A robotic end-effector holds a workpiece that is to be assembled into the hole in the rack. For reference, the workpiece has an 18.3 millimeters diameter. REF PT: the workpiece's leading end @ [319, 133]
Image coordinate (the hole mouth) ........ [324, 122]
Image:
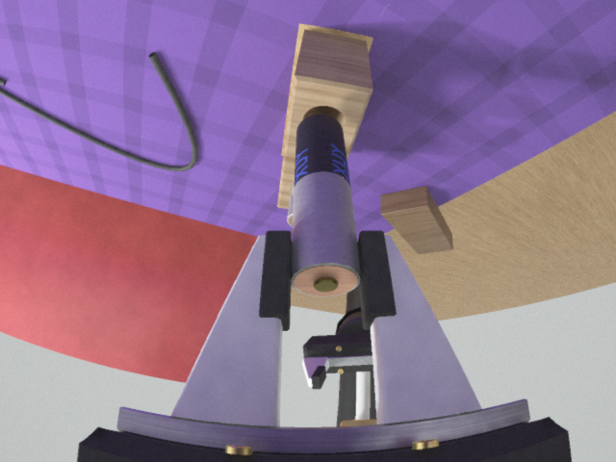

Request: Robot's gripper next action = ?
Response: Tilt the workpiece's rear end 4° left and 8° to the far side, pivoting on its tip. Shift the workpiece 1.5 mm right and 6.7 mm to the far side. Then slide it straight in.
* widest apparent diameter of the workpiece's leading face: 47 px
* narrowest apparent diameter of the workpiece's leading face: 37 px
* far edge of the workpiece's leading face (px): [318, 151]
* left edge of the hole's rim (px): [302, 120]
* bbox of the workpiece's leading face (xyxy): [296, 113, 342, 151]
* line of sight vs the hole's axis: 41°
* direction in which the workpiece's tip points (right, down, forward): [0.00, -0.79, 0.61]
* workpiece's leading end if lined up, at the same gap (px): [322, 145]
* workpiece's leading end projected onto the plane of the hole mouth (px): [321, 110]
